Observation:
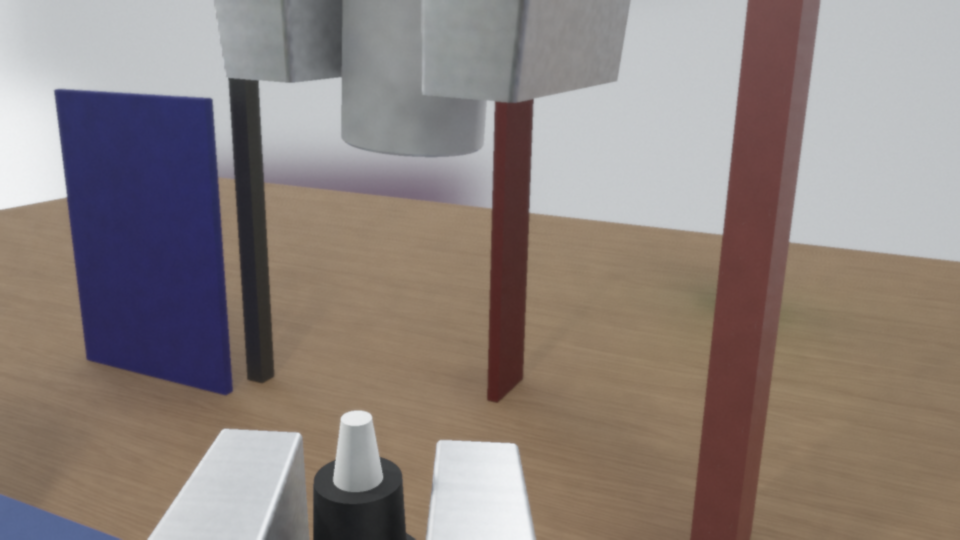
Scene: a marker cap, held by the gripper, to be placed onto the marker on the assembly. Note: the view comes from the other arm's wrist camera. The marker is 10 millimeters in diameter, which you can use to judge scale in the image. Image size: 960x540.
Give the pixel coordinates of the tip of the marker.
[356, 418]
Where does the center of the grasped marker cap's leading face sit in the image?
[412, 142]
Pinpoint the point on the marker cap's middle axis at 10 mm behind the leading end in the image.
[417, 36]
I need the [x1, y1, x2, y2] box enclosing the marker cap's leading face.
[341, 129, 483, 158]
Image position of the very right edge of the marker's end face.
[371, 417]
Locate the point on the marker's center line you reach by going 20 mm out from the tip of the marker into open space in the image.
[350, 223]
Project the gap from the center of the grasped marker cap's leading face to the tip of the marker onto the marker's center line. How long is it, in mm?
26.5 mm
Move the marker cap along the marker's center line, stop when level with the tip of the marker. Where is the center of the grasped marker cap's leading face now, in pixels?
[414, 387]
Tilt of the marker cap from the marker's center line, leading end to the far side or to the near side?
Far side
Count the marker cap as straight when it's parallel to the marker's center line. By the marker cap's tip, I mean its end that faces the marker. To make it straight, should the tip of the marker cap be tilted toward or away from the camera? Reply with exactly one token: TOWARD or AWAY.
TOWARD
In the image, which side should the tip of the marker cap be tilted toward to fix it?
Right
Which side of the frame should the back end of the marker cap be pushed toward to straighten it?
Left
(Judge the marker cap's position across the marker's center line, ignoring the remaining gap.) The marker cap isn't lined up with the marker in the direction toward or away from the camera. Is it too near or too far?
Too far
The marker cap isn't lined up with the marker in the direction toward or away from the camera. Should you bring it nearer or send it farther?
Nearer
